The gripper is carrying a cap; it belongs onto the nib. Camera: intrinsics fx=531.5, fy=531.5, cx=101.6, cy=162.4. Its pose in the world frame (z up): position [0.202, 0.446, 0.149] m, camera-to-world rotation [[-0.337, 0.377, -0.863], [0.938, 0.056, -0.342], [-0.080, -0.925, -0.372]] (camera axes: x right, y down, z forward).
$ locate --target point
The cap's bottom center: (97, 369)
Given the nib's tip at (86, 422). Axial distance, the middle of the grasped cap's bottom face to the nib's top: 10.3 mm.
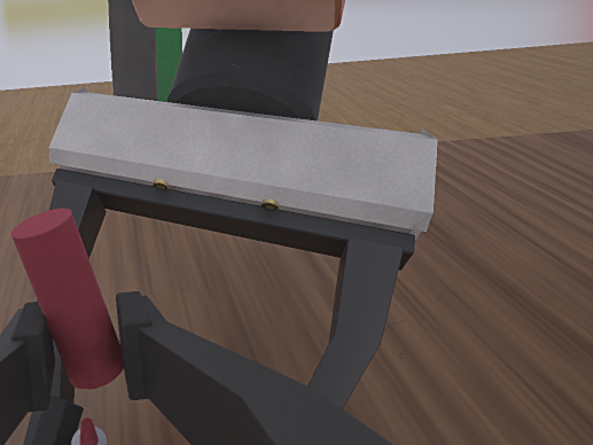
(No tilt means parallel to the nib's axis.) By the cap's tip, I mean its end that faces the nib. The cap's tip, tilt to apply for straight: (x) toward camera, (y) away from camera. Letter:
y
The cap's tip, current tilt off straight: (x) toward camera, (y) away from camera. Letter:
x
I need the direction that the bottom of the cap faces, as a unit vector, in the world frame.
[0.03, 0.26, -0.96]
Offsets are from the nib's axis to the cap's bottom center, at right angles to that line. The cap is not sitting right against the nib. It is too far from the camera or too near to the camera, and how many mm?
Too far from the camera, by 6.1 mm.
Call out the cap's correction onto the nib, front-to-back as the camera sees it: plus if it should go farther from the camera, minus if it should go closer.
-6.1 mm
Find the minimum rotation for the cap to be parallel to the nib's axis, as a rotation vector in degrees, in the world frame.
[-15, 2, 0]
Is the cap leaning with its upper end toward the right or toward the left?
Its upper end is leaning toward the left.
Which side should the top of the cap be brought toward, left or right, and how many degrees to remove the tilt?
Right, 13°
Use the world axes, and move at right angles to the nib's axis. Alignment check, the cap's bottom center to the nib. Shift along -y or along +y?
-y
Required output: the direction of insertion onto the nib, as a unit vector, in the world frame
[0.00, 0.00, -1.00]
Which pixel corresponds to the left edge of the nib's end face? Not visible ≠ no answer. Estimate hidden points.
(81, 423)
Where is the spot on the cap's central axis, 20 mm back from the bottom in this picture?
(71, 300)
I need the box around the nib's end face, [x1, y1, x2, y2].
[81, 417, 92, 427]
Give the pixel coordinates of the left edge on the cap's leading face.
(70, 379)
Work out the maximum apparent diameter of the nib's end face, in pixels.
12
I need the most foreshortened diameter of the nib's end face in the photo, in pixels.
9
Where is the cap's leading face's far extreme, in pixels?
(96, 352)
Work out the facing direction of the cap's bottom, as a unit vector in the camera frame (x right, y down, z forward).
[0.32, 0.92, 0.24]
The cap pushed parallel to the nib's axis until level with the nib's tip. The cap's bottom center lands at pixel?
(101, 400)
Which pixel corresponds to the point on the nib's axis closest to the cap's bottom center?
(82, 390)
